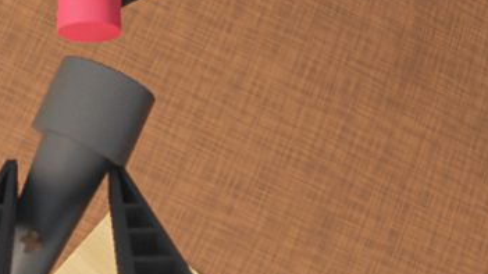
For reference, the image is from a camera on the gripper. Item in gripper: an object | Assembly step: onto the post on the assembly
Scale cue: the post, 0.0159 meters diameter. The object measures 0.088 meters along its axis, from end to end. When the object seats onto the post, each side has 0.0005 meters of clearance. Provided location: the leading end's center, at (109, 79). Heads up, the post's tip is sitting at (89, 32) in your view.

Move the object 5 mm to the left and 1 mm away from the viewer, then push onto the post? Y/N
No. Tilt the object's rear end 24.1° to the right and 2.6° toward the viewer, pivoting on its leading end. Then make that move, and slide it straight on.

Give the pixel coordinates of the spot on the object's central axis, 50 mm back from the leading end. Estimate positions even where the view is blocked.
(22, 267)

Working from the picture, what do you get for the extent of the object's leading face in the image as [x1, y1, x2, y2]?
[63, 55, 156, 101]

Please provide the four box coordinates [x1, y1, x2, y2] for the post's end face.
[58, 21, 121, 42]

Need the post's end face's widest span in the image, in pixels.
63 px

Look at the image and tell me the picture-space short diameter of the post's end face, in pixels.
21 px

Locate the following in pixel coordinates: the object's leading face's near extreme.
(108, 66)

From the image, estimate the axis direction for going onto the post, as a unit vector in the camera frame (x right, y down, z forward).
[0.01, -0.96, 0.28]

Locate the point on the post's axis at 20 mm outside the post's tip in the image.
(89, 110)

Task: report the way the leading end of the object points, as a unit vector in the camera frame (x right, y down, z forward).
[0.41, -0.89, 0.20]

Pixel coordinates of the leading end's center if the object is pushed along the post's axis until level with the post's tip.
(108, 31)
